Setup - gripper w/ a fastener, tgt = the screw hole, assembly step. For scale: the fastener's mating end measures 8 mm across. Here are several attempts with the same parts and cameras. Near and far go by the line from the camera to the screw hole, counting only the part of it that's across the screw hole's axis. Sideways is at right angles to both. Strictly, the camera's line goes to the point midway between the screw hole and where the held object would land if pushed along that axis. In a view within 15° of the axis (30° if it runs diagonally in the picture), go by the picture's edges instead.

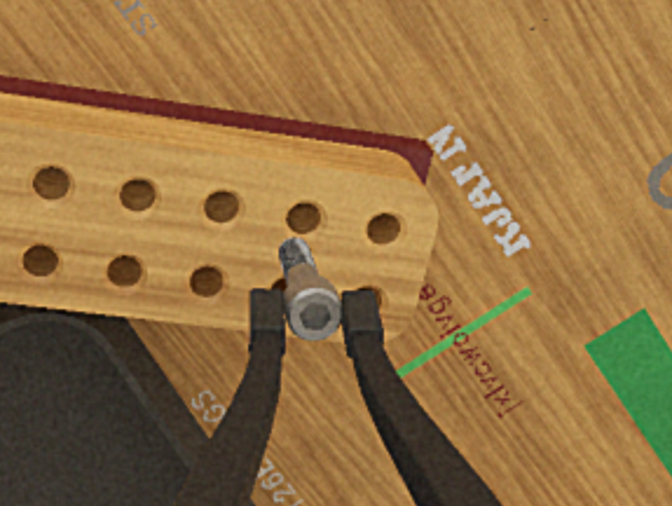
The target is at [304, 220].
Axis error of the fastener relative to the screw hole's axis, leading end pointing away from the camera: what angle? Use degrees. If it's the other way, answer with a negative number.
4.2
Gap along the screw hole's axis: 17.3 mm

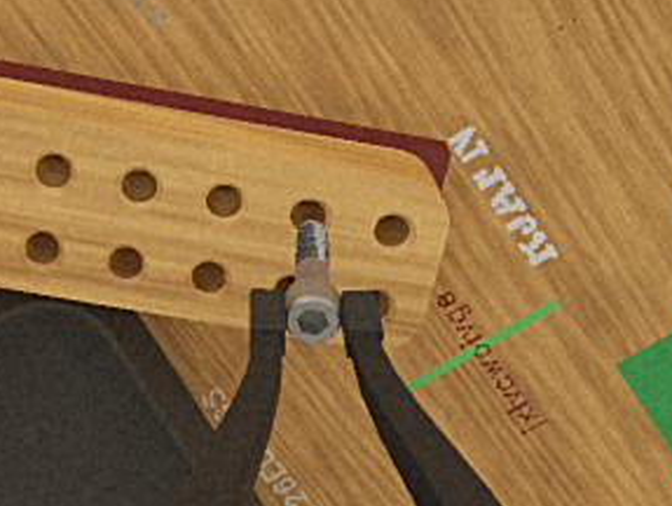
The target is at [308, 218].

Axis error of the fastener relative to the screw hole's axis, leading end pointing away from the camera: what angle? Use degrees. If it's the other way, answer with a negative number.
-5.6
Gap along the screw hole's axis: 12.0 mm

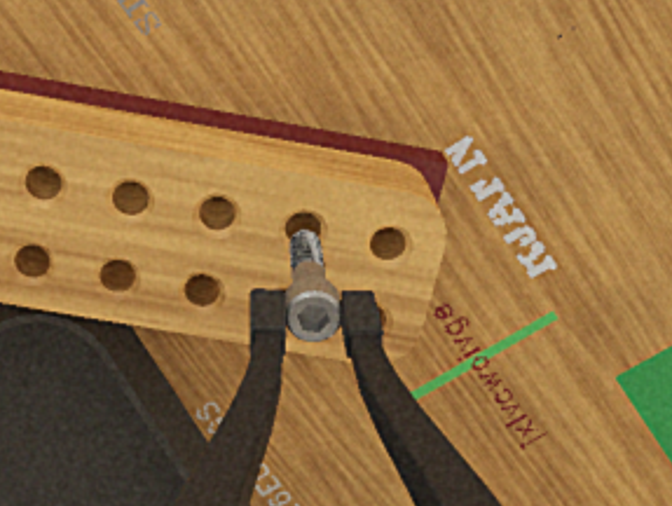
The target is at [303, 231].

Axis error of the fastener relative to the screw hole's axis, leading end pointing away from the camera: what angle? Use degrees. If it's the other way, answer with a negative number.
0.0
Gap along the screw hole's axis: 6.9 mm

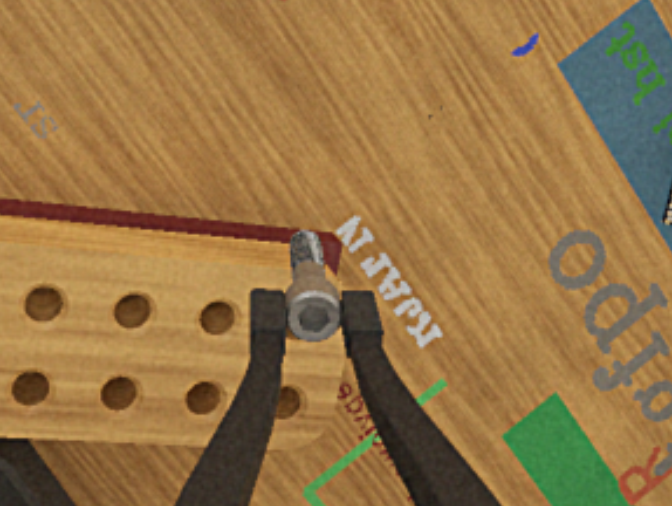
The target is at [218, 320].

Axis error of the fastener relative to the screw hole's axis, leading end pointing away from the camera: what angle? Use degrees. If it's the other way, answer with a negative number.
0.0
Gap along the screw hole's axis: 11.1 mm

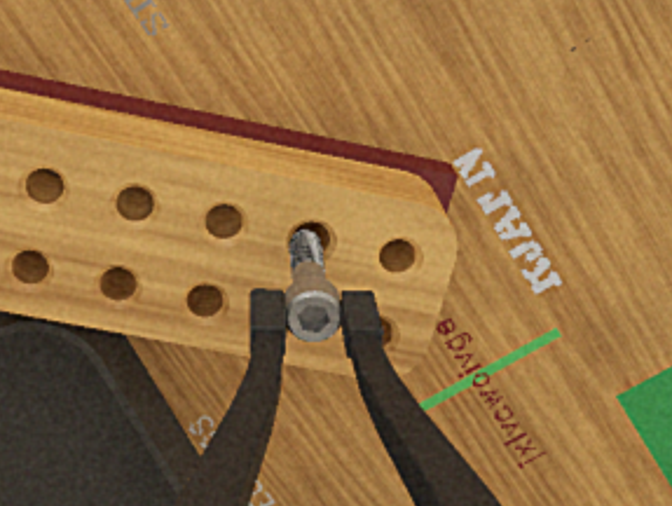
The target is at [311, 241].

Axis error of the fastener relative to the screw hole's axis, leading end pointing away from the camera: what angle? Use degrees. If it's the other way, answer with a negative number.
-0.4
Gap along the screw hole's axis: 0.2 mm

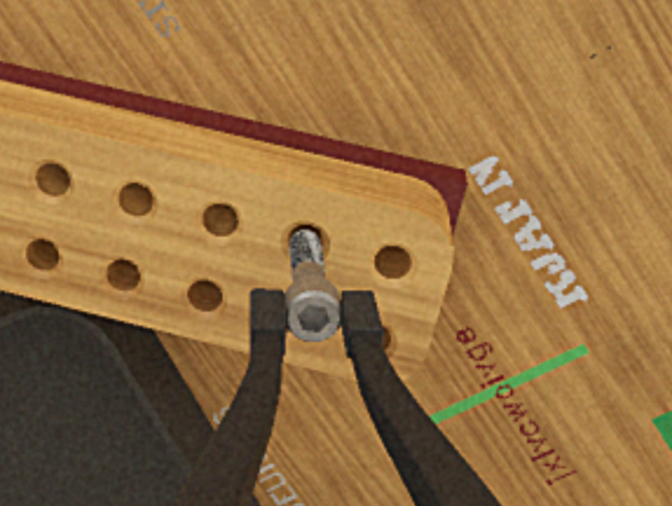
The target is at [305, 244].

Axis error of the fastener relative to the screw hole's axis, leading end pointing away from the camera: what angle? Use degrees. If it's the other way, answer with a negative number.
1.6
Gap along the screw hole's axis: 2.8 mm

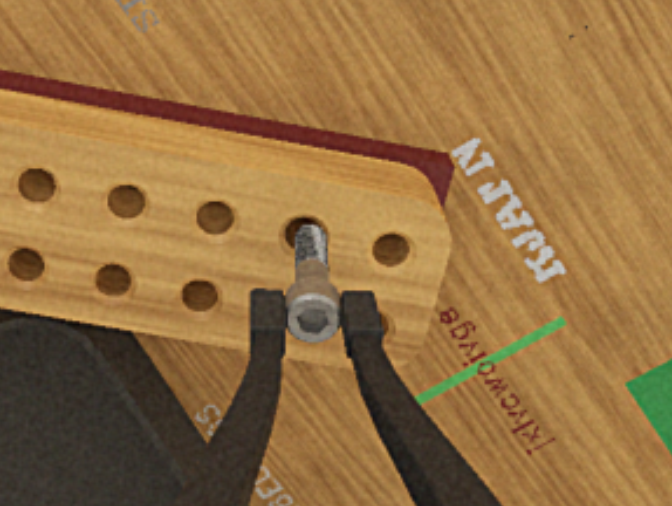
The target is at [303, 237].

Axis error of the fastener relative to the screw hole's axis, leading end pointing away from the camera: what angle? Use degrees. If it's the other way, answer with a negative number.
-2.1
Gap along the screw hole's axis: 0.3 mm

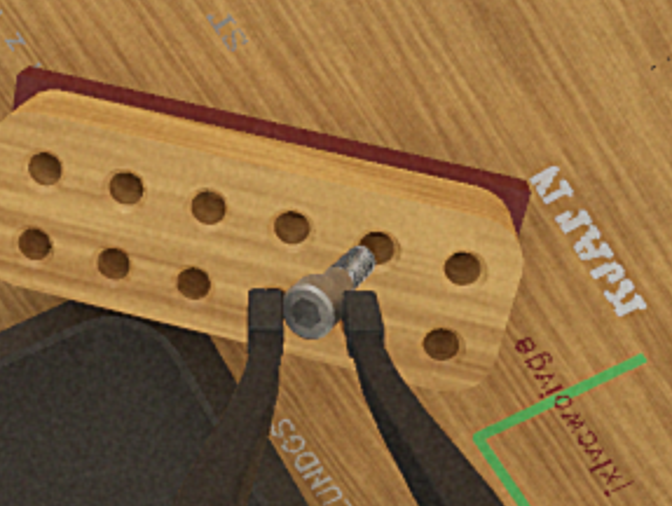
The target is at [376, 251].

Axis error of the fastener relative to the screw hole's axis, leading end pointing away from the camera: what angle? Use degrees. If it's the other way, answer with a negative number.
4.7
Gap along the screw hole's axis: 10.0 mm
